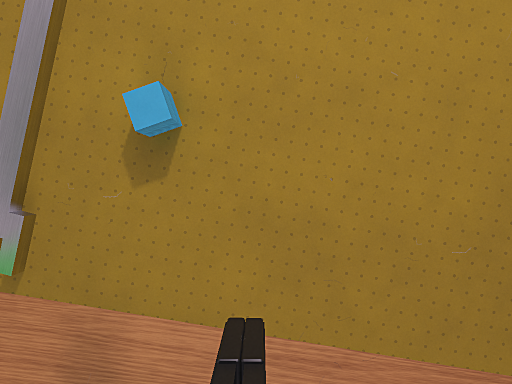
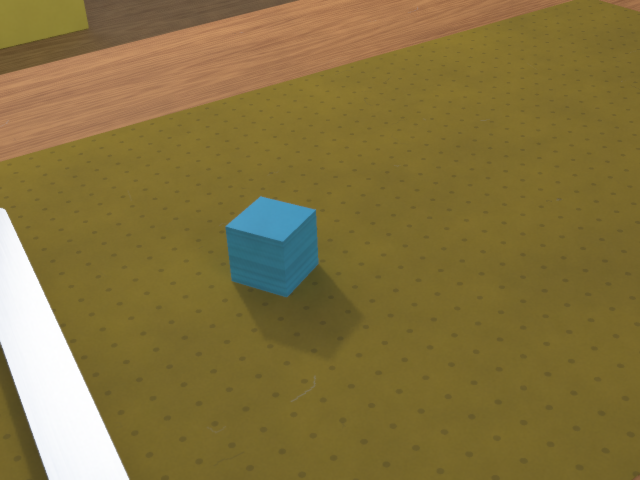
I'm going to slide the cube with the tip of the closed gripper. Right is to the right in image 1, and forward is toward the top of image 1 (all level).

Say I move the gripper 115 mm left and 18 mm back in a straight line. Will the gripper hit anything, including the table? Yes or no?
No
